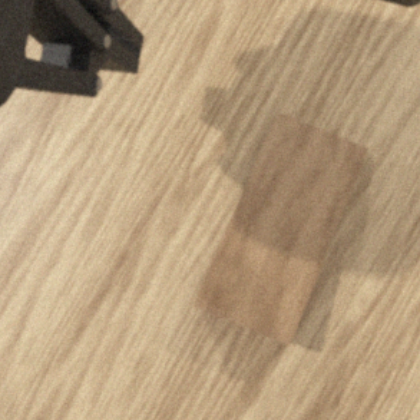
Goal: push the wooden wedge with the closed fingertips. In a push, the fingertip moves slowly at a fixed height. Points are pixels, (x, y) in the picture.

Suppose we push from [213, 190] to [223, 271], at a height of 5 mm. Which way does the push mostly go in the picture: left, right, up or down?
down

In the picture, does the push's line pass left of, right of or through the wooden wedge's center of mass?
Left of it

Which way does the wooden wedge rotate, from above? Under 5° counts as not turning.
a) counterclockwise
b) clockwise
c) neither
a
